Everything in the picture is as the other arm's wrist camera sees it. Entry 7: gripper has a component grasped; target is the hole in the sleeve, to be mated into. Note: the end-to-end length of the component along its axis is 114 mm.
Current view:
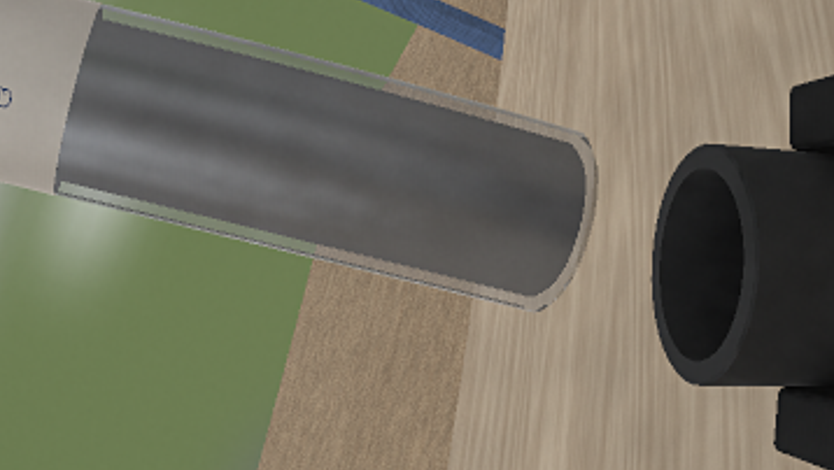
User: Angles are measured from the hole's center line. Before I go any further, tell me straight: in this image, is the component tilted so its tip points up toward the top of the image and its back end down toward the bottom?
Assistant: No
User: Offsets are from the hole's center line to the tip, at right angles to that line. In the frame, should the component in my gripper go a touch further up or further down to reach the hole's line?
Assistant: down
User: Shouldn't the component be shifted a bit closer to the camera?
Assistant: No
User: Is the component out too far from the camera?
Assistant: No
